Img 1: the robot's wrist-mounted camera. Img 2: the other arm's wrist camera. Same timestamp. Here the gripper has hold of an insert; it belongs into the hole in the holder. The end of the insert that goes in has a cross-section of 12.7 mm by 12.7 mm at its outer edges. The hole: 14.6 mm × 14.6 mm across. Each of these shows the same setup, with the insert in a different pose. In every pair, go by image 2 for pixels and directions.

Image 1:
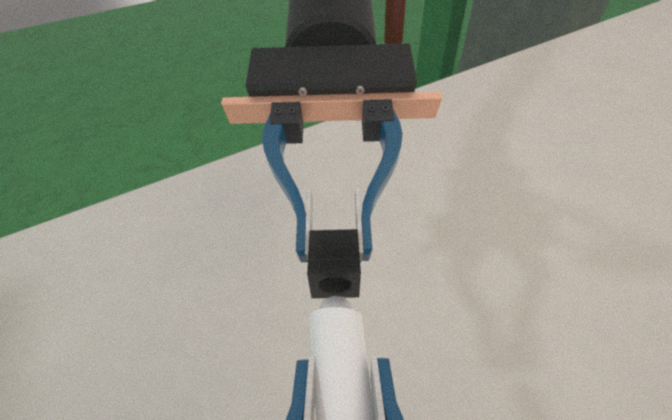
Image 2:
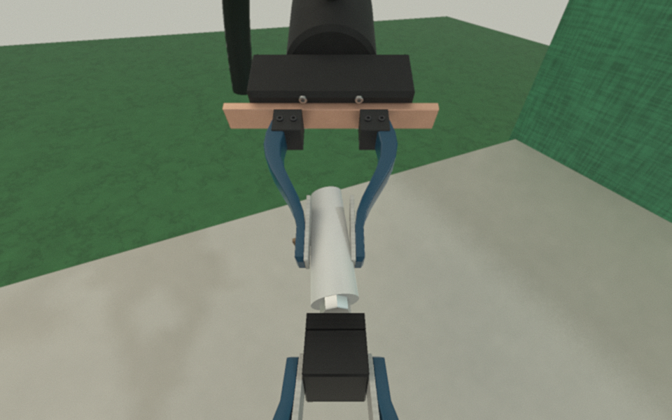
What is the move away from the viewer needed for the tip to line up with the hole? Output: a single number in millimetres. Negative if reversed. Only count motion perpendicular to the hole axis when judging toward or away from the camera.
-1.6
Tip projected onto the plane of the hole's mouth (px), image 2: (335, 330)
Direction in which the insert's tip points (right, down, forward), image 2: [0.08, 0.73, -0.68]

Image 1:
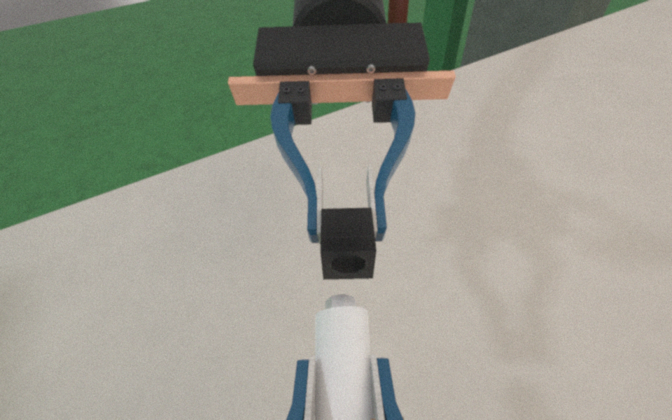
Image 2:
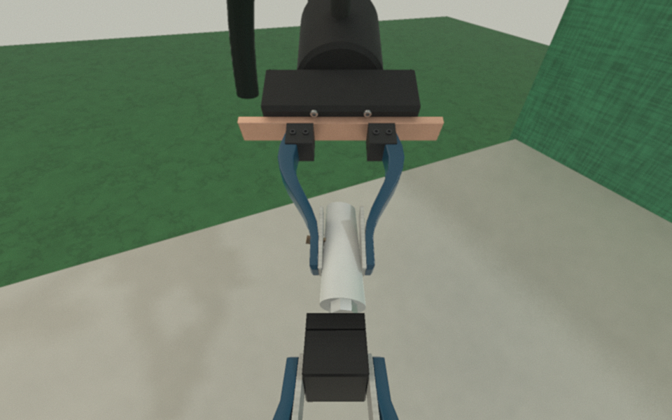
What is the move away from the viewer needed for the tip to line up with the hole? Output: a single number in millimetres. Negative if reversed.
-9.9
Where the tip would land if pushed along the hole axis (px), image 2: (343, 340)
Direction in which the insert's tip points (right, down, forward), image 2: [0.00, 0.67, -0.74]

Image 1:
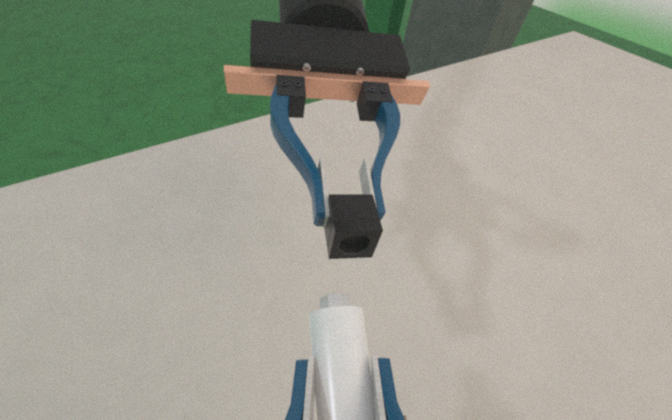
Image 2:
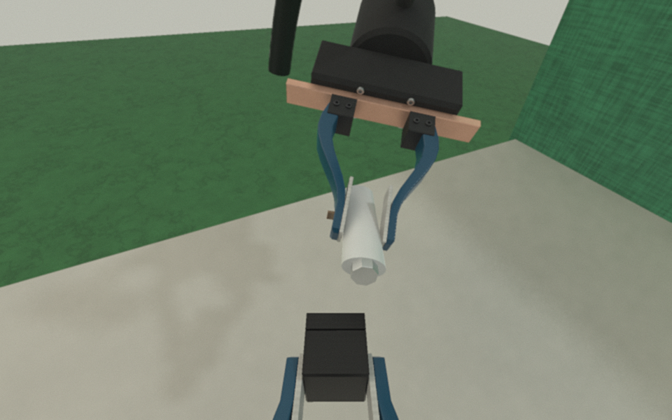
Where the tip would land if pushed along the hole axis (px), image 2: (368, 328)
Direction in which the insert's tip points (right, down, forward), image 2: [-0.02, 0.58, -0.82]

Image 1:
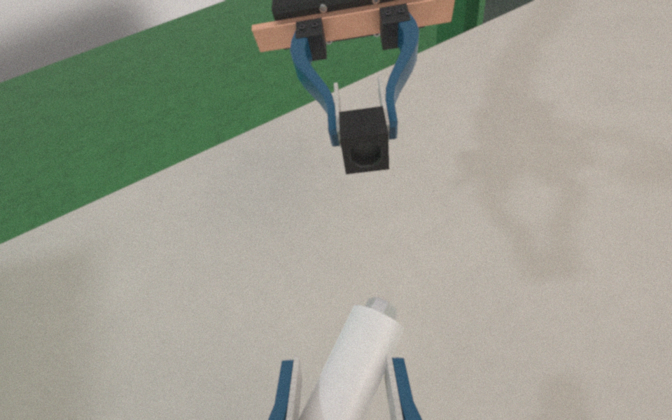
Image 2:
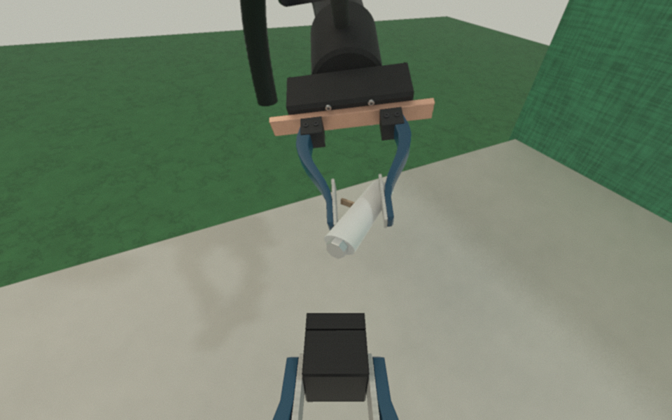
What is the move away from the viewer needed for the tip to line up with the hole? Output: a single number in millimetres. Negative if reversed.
-25.3
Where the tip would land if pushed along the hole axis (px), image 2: (334, 357)
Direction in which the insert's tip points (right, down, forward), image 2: [-0.49, 0.57, -0.66]

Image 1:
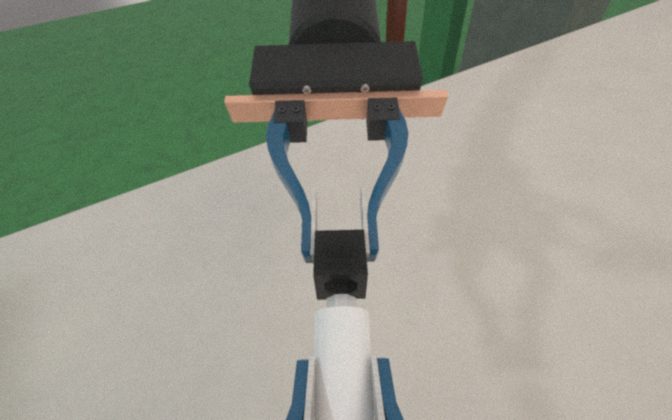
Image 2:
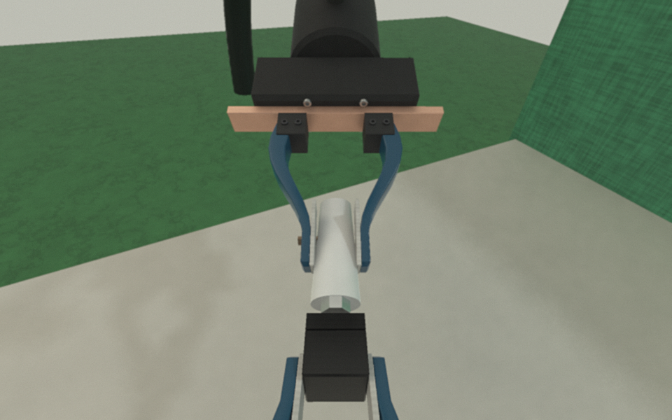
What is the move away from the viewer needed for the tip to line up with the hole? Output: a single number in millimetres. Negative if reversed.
0.0
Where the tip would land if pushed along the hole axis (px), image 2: (335, 328)
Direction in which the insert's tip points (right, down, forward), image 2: [0.00, 0.64, -0.77]

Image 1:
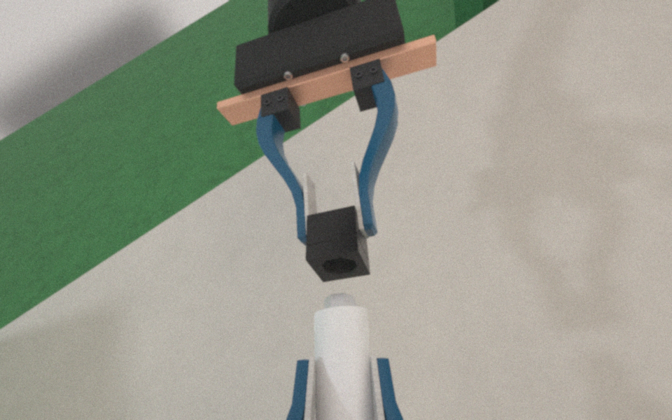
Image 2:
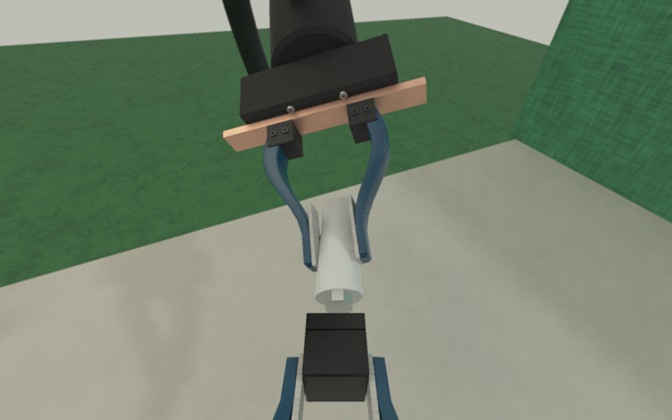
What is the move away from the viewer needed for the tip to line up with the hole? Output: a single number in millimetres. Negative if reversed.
-4.3
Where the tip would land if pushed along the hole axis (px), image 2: (338, 334)
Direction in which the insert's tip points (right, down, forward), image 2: [0.00, 0.64, -0.77]
